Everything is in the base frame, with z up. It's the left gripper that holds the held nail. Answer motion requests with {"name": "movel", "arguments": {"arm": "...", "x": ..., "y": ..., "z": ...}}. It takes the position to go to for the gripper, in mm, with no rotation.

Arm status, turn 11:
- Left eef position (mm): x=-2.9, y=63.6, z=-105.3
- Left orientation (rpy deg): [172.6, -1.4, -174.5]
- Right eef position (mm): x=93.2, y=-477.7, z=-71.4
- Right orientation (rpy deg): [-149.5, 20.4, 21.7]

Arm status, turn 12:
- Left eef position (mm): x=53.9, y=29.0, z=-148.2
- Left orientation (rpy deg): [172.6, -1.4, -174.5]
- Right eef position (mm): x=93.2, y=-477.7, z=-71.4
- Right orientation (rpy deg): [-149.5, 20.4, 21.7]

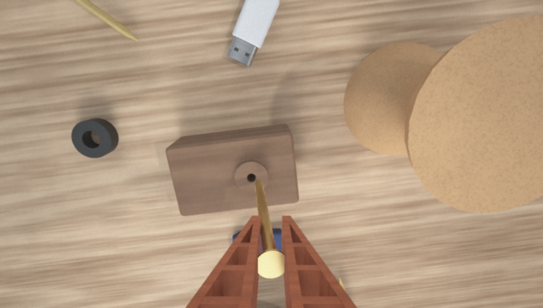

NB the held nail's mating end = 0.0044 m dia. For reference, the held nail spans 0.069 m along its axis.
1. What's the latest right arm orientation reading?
[-149.5, 20.4, 21.7]

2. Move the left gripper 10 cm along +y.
{"name": "movel", "arguments": {"arm": "left", "x": 53.9, "y": 129.0, "z": -148.2}}
